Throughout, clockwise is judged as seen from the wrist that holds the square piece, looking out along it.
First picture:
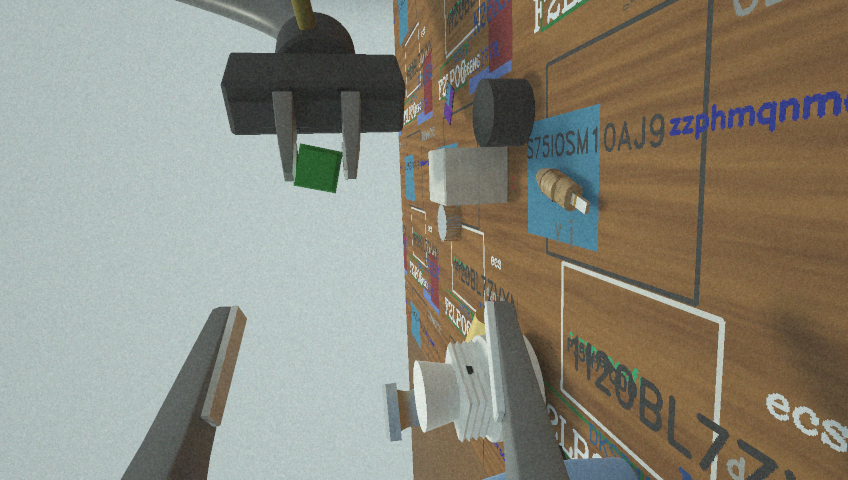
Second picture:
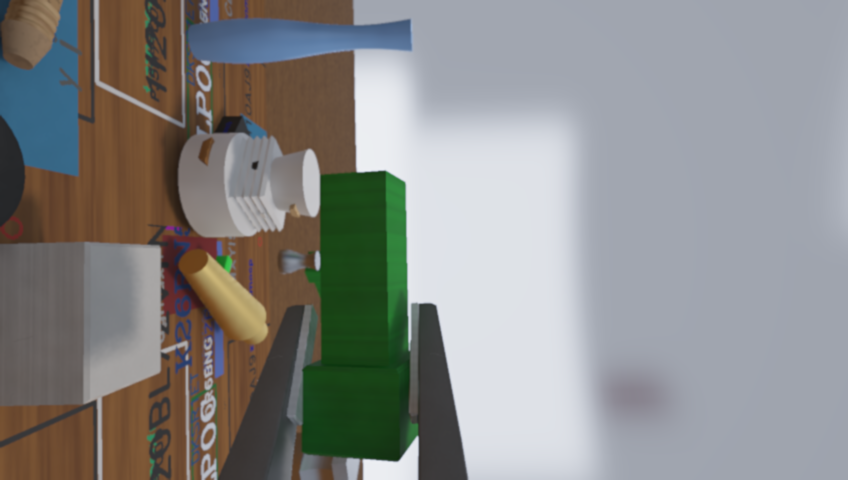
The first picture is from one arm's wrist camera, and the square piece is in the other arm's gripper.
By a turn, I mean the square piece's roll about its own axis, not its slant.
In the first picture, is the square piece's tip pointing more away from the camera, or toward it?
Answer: Toward

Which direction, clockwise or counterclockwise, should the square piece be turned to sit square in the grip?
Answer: Clockwise
